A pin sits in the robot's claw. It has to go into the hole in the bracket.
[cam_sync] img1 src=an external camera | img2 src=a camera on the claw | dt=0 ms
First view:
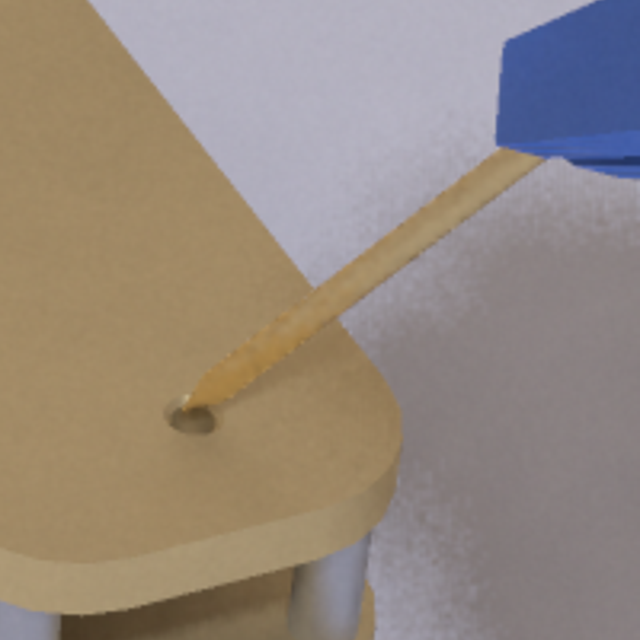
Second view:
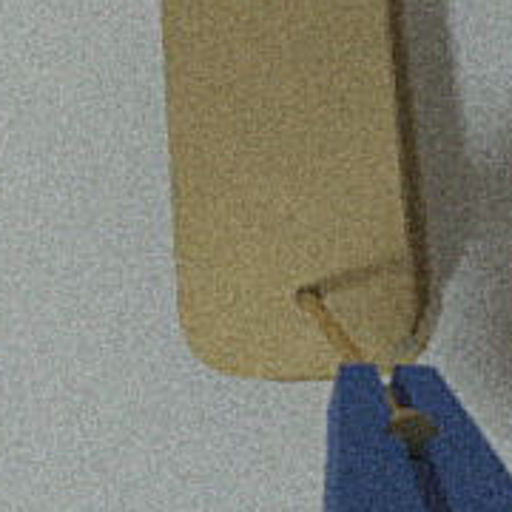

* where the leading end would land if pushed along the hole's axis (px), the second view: (304, 293)
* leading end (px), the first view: (184, 410)
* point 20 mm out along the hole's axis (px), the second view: (270, 281)

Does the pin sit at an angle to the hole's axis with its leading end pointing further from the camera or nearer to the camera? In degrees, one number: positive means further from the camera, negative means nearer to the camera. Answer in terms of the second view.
+32

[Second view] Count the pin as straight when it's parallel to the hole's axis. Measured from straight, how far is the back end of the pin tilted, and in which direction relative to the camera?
32°, toward the camera
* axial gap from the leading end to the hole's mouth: 0.2 mm
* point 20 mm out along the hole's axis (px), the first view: (218, 191)

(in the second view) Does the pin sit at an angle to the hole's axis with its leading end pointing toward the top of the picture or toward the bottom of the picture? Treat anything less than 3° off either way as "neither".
up

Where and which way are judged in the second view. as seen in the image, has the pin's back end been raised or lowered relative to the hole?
it's been lowered.
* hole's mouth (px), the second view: (309, 296)
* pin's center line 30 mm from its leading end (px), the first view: (463, 199)

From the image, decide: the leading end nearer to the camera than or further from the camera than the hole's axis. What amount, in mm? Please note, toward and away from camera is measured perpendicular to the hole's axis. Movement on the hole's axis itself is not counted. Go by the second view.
further, 0.7 mm

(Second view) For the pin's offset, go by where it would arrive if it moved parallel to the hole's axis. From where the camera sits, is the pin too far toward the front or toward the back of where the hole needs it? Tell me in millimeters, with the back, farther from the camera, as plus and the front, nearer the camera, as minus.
+0.7 mm
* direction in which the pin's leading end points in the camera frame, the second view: [0.04, -0.21, 0.98]
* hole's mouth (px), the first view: (194, 415)
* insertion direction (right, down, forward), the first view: [0.02, 0.82, 0.57]
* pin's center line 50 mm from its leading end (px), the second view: (407, 431)
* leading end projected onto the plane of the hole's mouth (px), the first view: (183, 413)
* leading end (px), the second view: (304, 293)
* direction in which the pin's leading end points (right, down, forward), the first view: [-0.48, 0.54, 0.69]
